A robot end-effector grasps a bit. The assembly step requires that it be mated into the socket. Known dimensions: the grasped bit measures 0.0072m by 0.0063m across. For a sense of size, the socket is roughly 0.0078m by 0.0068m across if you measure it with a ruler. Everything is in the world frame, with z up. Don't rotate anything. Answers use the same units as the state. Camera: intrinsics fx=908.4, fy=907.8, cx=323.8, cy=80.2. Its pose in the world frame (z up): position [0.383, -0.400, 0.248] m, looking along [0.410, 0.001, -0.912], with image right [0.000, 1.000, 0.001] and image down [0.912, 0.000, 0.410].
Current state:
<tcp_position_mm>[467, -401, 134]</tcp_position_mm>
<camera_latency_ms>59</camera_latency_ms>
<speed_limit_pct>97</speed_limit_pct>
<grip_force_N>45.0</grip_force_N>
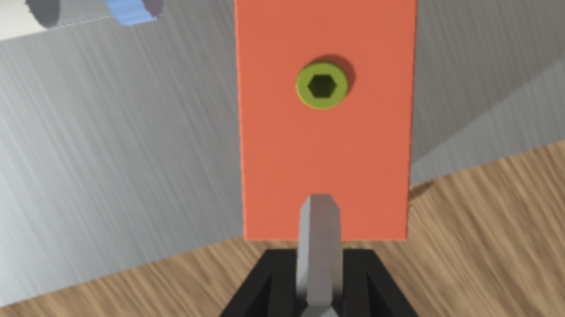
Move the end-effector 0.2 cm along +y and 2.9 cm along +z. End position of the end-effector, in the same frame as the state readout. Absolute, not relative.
[467, -399, 163]
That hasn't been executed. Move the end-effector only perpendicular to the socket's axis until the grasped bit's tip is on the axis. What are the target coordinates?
[474, -401, 134]
